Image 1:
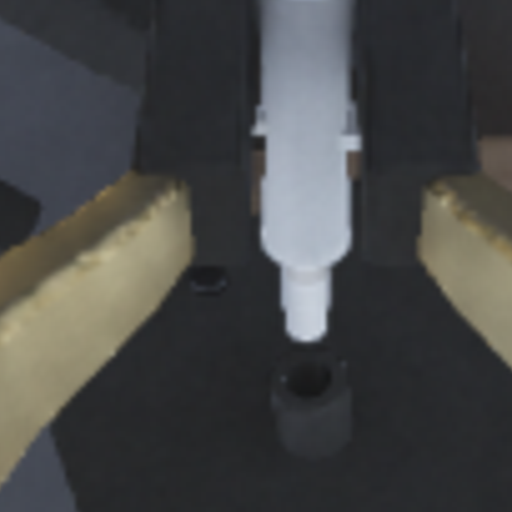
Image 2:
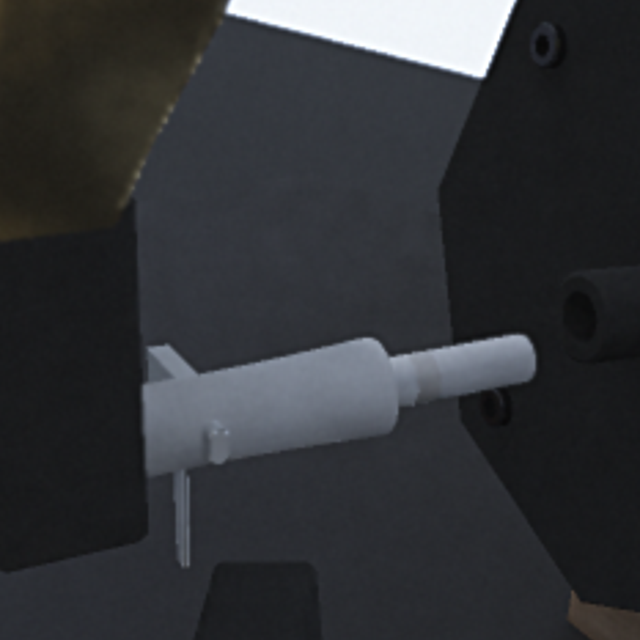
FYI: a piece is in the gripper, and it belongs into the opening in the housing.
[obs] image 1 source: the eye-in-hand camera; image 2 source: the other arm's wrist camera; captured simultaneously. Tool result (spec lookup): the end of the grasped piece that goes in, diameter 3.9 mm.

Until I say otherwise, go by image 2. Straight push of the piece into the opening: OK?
No. Swing the piece's tail end 3.1° up in the image and 5.4° toward the camera, pivoting on its tip. Shift the piece 2.6 mm up in the image and 1.4 mm toward the camera. Then slide it straight in.
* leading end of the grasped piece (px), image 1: (306, 325)
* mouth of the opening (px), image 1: (308, 378)
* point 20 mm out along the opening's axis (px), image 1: (293, 266)
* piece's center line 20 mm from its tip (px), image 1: (306, 185)
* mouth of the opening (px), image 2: (579, 318)
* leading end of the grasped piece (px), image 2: (523, 357)
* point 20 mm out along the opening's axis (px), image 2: (370, 341)
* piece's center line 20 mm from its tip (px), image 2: (295, 401)
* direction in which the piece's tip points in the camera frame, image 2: [0.85, -0.16, 0.51]
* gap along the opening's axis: 5.2 mm
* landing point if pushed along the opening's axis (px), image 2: (572, 351)
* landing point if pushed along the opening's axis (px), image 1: (309, 351)
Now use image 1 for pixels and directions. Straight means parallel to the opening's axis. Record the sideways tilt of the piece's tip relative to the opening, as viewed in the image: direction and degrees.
Left, 4.1°
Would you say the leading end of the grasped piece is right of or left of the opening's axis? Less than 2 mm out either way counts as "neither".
neither
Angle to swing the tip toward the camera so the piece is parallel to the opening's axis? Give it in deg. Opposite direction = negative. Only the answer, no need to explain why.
-4.6
